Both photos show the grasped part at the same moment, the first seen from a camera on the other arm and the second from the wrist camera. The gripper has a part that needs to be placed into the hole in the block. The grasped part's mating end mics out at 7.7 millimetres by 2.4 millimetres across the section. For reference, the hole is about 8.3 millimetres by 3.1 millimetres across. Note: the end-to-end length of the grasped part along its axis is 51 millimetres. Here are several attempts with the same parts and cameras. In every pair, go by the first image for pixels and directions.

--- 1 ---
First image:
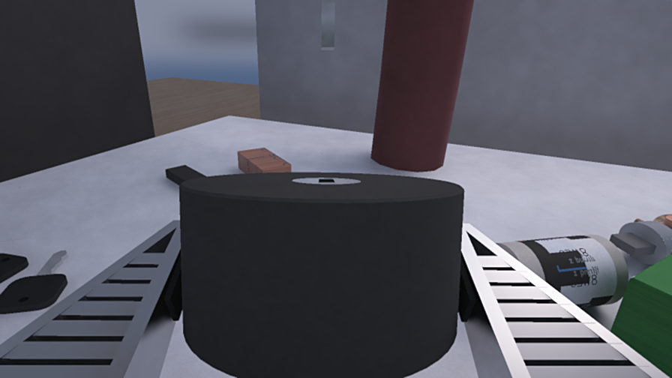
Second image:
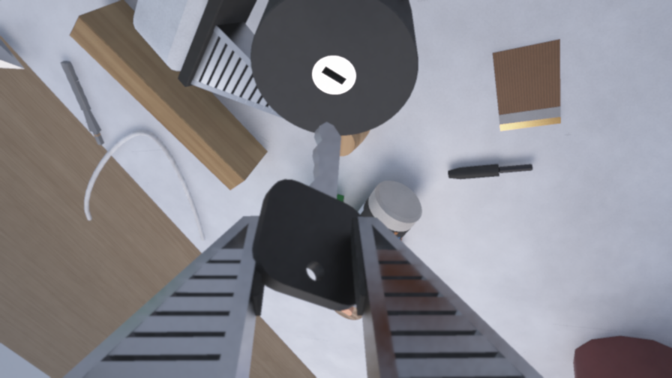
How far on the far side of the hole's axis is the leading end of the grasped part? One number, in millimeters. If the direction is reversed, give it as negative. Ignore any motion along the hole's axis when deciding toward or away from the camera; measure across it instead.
-0.1

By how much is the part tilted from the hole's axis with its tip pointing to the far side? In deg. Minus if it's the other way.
0

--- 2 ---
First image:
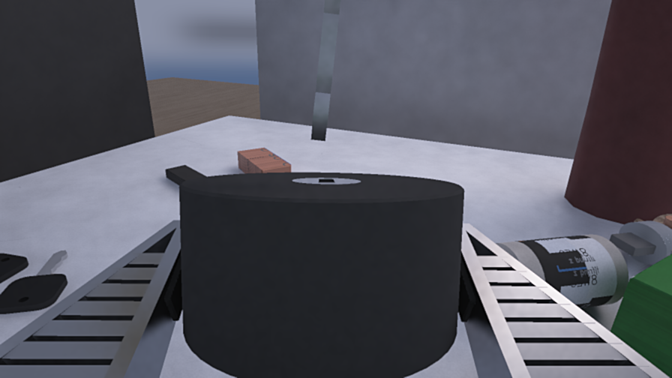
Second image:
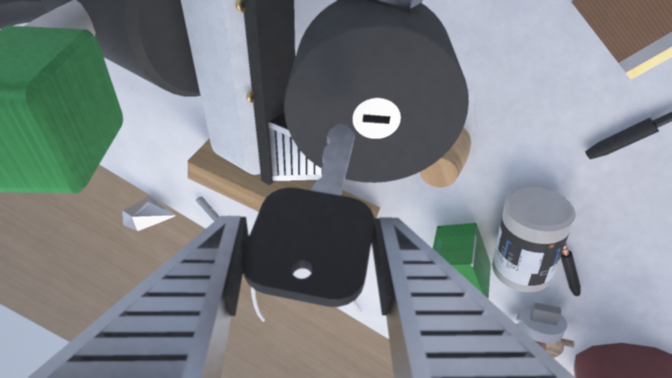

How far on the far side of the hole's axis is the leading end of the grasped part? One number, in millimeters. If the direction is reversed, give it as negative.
-9.8

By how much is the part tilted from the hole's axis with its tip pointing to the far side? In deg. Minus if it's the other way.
8

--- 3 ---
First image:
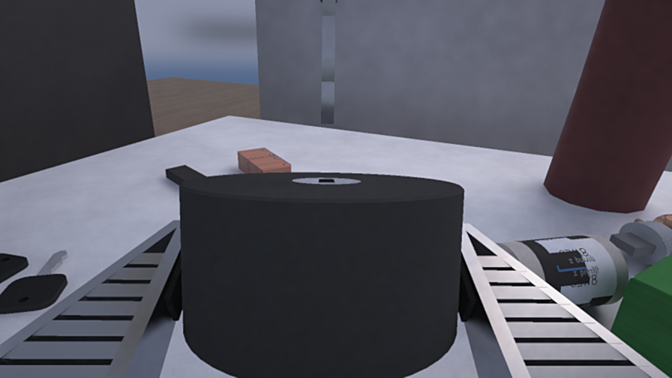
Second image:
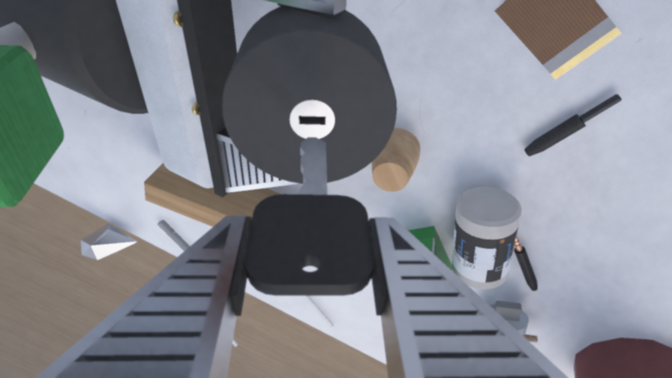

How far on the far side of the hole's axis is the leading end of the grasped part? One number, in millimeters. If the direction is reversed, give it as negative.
0.0

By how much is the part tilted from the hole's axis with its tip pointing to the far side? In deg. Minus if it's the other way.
0

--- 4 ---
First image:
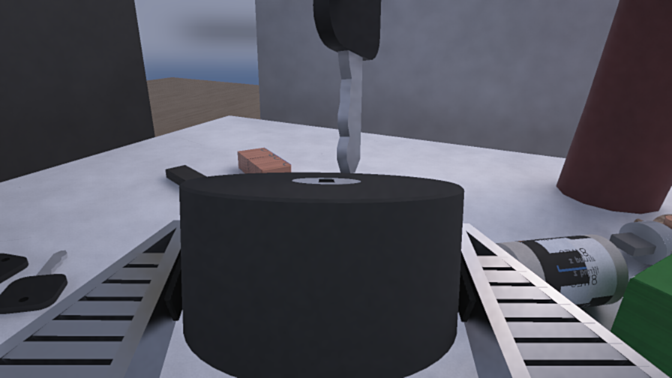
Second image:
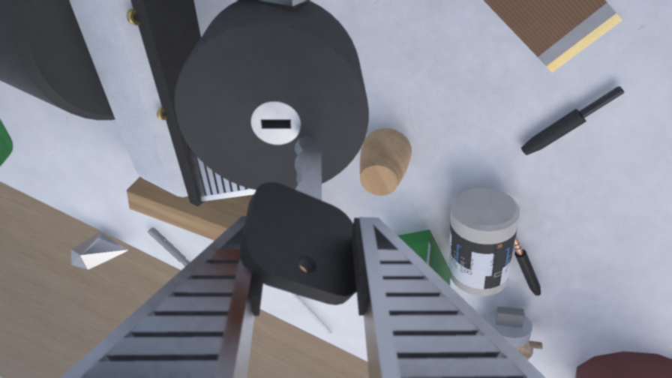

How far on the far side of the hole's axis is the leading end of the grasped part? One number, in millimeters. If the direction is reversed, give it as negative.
8.7

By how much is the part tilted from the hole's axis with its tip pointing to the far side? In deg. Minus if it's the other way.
0

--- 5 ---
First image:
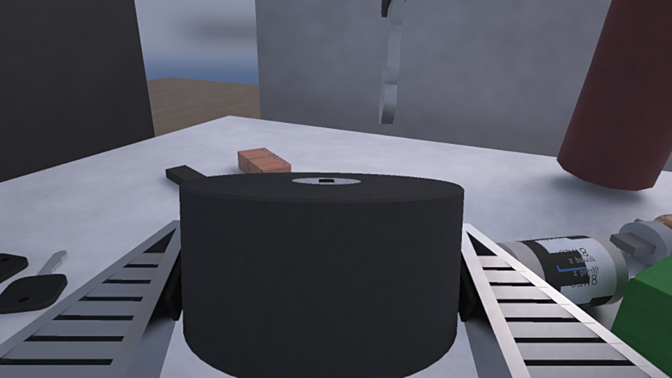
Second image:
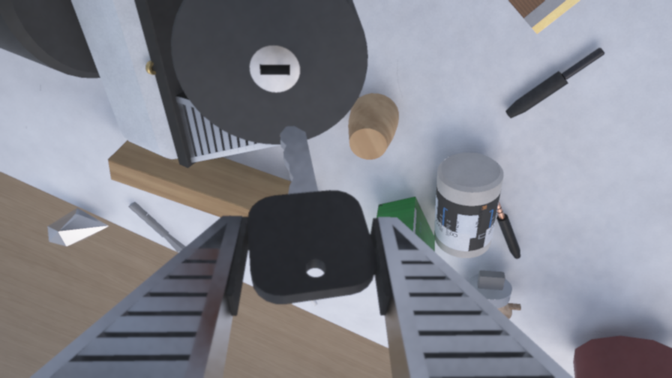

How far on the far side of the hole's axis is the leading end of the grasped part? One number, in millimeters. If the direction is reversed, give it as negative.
4.9

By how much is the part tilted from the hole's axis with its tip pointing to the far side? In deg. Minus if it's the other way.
-6

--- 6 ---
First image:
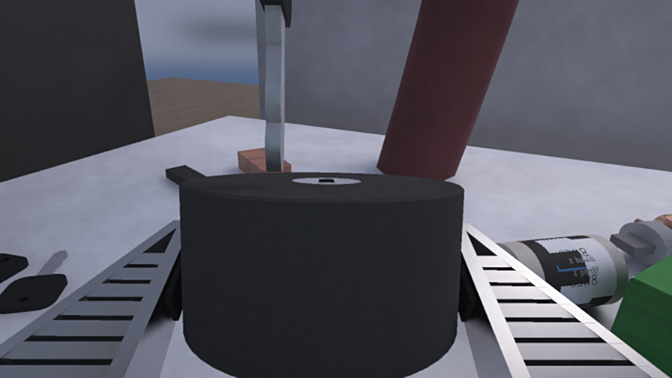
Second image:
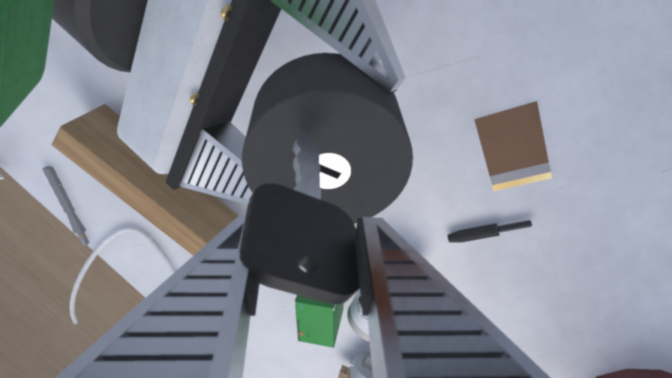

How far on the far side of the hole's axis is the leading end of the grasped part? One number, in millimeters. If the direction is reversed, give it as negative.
-11.9

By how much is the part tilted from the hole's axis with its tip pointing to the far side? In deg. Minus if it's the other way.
-1
